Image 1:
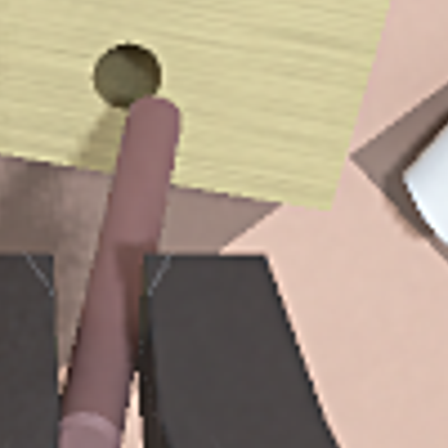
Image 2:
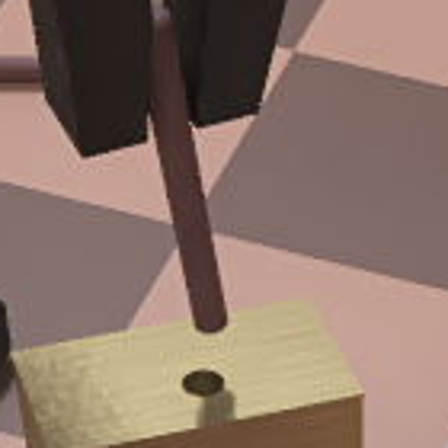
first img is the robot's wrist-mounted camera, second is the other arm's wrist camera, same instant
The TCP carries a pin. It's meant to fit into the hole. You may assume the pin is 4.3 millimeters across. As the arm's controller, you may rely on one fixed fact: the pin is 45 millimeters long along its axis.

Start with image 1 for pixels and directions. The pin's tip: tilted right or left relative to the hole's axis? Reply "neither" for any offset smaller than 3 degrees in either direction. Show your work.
Tip at (154, 117)
30 mm back along its center line: (111, 321)
If it were straight, that would be at (185, 288)
The difference has a component of 78.0 px left
At about 15.14 px/mm, that's 78.0 / 15.14 = 5.2 mm
Its tail end leans asin(5.2 / 30) = 10° that way, so its tip points right
So: right

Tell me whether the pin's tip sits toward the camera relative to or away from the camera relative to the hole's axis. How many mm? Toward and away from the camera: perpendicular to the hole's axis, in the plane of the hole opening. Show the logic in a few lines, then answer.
Image 1: tip at (154, 117), hole at (127, 76)
Image 2: tip at (211, 325), hole at (203, 383)
Let g be the gap along the axis, d the offset away from image 1's camera, and s the offset to the right in image 1
s ≈ 1.6 mm
In image 1 it looks 3.5 mm out along the axis: 0.36 g + 0.93 d - 0.01 s = 3.5
In image 2 it looks 7.1 mm out along the axis: 0.8 g - 0.49 d + 0.35 s = 7.1
Solving: g = 8.5 mm, d = 0.5 mm
So: away, 0.5 mm

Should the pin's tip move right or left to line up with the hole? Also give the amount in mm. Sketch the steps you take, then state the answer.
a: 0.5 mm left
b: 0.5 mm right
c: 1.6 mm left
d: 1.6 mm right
Tip at (154, 117), hole at (127, 76)
Gap along the axis ≈ 8.5 mm
Pushed straight in, it lands at (147, 78)
Its miss has a component of 19.7 px right
Scale that way ≈ 12.46 px/mm
Offset = 19.7 / 12.46 = 1.6 mm
So: c

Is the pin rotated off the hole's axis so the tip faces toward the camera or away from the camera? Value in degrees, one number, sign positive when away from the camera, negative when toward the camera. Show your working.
Tip at (154, 117)
30 mm back along its center line: (111, 321)
If it were straight, that would be at (185, 288)
The difference has a component of 23.7 px away from the camera
At about 13.47 px/mm, that's 23.7 / 13.47 = 1.8 mm
Its tail end leans asin(1.8 / 30) = 3° that way, so its tip points toward the camera
So: -3
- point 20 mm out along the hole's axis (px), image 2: (194, 248)
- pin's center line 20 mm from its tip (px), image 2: (186, 200)
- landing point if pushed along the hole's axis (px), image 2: (214, 379)
